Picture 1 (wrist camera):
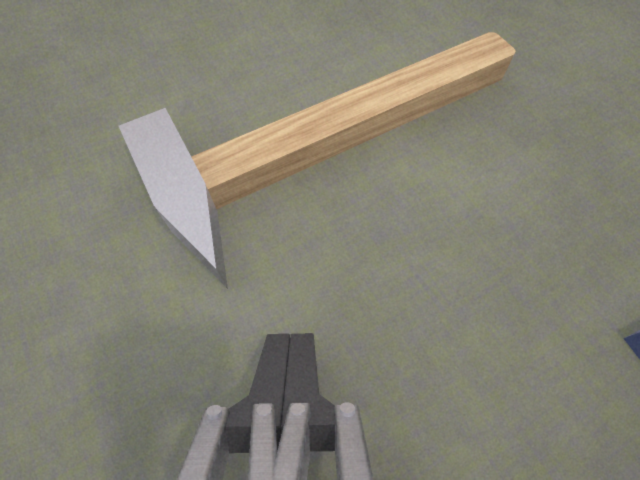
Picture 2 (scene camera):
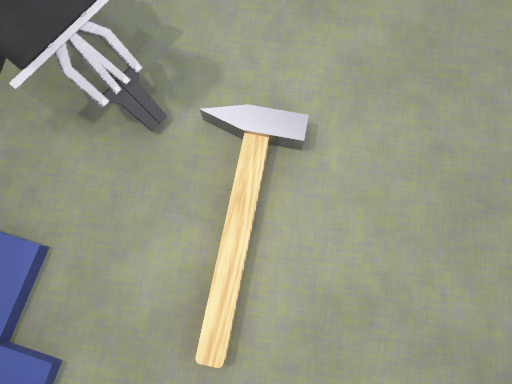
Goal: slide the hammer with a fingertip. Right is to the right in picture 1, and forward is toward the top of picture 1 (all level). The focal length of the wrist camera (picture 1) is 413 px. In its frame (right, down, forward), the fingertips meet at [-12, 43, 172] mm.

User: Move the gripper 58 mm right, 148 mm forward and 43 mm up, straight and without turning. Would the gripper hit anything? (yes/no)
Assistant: no
